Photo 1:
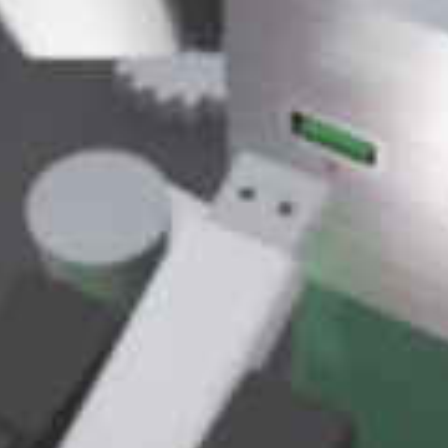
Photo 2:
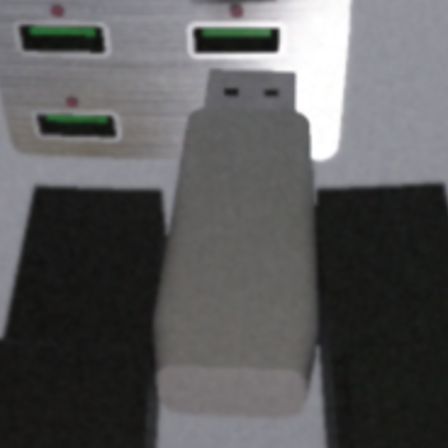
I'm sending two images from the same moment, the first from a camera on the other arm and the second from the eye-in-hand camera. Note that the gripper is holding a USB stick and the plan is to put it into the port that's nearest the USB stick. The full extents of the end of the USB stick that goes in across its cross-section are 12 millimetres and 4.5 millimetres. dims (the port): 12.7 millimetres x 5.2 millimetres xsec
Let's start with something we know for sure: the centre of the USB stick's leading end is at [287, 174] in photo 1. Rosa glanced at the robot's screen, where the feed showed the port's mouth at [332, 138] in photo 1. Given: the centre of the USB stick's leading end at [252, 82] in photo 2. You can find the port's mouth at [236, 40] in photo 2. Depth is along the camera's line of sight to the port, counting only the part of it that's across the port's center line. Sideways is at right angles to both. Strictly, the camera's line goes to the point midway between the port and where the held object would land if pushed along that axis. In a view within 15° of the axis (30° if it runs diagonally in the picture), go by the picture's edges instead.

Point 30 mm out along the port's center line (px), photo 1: [216, 307]
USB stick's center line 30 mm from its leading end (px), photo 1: [181, 373]
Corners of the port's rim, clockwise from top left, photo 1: [289, 106], [377, 143], [376, 170], [289, 133]
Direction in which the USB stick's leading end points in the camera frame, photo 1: [0.39, -0.85, 0.36]
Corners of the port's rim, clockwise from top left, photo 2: [192, 26], [281, 26], [280, 53], [193, 53]
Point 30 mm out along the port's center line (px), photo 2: [237, 201]
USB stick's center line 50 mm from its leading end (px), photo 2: [232, 378]
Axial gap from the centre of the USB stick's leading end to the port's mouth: 0.0084 m
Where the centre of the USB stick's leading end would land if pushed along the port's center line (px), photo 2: [251, 43]
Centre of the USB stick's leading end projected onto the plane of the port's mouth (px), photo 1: [318, 129]
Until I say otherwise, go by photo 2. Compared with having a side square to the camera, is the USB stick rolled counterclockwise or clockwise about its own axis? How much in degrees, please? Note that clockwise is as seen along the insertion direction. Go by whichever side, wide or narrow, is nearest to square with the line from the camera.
Counterclockwise, 3°
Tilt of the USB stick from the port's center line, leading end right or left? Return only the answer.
Right
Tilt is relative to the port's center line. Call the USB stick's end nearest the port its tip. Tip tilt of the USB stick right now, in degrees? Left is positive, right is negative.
-3°
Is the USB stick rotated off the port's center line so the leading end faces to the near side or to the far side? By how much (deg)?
Far side, 9°
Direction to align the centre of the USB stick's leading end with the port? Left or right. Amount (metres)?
Left, 0.0021 m
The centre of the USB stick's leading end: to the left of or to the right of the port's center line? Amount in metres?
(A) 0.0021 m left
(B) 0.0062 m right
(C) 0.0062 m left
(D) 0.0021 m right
D
